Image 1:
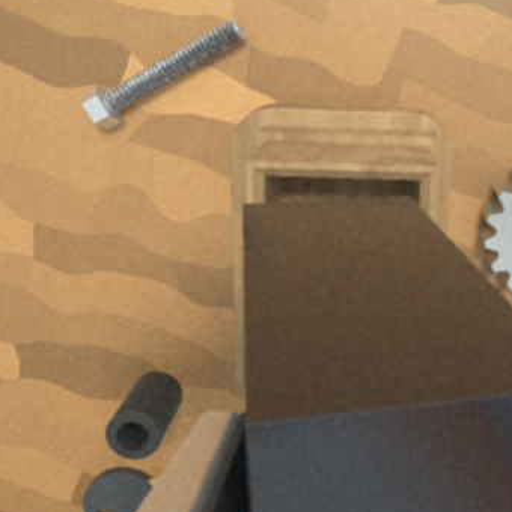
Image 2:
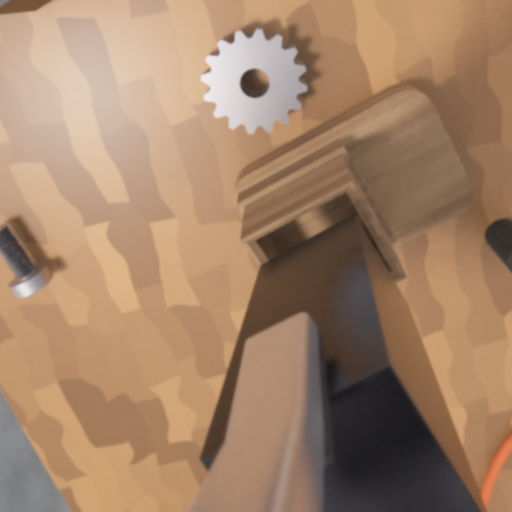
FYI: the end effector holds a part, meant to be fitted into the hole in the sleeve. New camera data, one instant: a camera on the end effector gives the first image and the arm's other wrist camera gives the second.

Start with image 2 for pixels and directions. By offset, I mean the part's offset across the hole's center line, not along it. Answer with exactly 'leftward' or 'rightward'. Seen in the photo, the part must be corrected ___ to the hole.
leftward

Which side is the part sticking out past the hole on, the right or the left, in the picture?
right

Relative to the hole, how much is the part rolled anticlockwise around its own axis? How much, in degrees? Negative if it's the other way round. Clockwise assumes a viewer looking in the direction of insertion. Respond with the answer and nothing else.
1.5

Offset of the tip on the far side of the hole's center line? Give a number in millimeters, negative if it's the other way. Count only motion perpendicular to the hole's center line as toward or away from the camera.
1.3

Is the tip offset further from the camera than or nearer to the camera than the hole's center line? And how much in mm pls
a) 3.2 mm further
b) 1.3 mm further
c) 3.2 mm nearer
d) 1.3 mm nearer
b

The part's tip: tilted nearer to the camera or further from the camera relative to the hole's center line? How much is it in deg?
further, 10.6 deg

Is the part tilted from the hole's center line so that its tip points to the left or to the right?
right

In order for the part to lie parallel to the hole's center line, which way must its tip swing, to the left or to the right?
left
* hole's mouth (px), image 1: (341, 254)
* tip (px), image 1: (329, 278)
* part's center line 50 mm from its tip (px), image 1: (378, 422)
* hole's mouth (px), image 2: (325, 259)
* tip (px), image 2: (334, 284)
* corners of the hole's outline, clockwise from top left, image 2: (254, 243), (347, 194), (393, 274), (305, 318)
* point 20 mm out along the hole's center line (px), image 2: (333, 298)
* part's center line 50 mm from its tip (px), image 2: (341, 398)
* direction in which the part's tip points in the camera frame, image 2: [0.06, -0.15, 0.99]
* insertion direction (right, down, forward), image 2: [-0.04, -0.32, 0.95]
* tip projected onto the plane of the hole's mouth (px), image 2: (329, 262)
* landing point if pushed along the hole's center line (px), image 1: (333, 257)

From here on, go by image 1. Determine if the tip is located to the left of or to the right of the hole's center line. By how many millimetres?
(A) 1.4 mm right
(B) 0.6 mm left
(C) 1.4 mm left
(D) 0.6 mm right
C

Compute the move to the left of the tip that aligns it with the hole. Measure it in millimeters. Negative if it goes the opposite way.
-1.4
